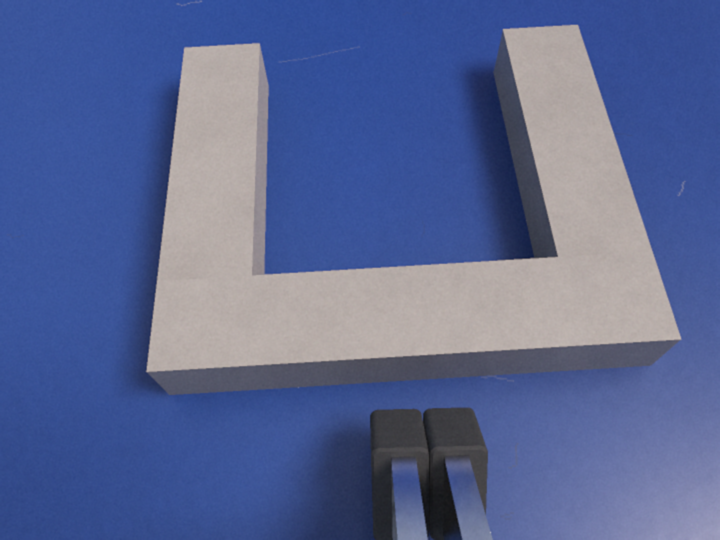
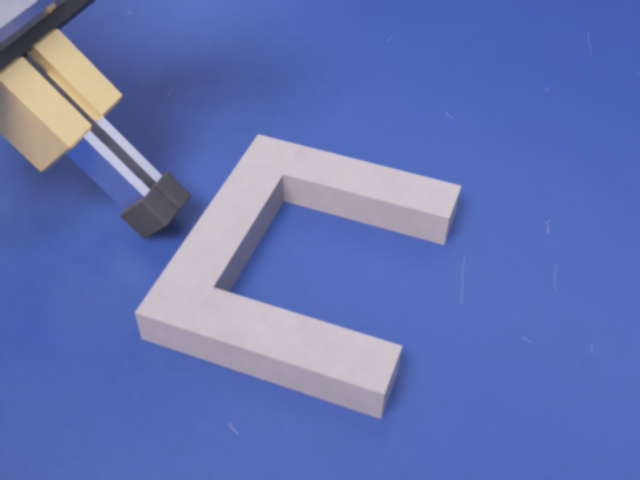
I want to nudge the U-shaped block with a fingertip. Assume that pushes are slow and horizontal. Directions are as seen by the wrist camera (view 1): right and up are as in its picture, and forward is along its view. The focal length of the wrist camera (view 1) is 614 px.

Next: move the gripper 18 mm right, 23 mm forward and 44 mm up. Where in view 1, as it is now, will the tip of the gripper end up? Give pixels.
[485, 239]

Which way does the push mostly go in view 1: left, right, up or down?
up

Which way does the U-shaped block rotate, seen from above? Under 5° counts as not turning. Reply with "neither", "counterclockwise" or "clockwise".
counterclockwise

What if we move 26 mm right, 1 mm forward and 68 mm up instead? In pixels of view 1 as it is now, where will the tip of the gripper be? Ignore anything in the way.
[548, 116]
